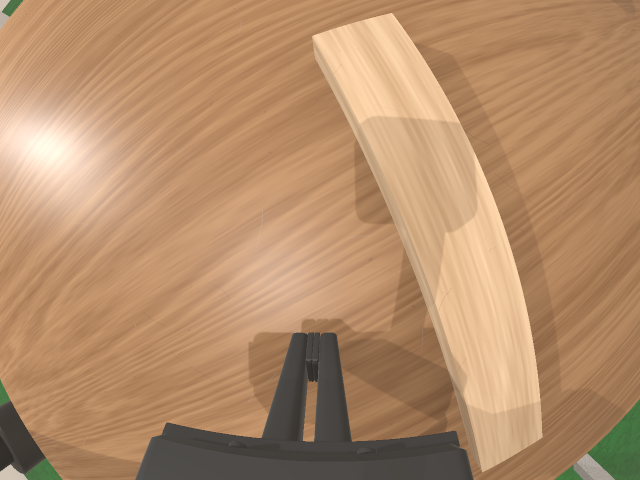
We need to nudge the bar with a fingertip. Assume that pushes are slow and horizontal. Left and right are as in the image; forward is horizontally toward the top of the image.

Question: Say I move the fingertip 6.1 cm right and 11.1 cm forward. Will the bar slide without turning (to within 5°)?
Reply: No.
